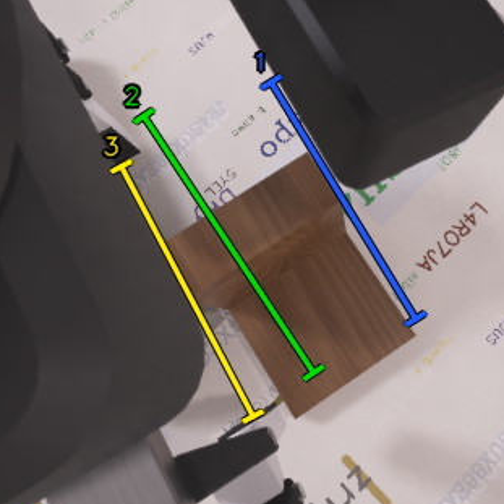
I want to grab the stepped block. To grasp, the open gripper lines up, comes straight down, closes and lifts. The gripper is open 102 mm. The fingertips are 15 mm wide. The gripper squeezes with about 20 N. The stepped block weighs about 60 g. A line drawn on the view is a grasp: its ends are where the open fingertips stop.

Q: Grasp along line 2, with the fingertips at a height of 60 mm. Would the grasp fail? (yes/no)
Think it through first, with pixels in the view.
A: Open fingertips: (143, 116) and (313, 372)
Way in: clear.
The fingers overlap it by 4 mm from their tips.
Width at the pads: 19 mm
Once gripped, the pads press on it head-on.
Weight: about 60 g
Center of mass: (282, 265), 12 mm horizontally from the middle of where it's gripped
The pads can hold that.
Answer: no
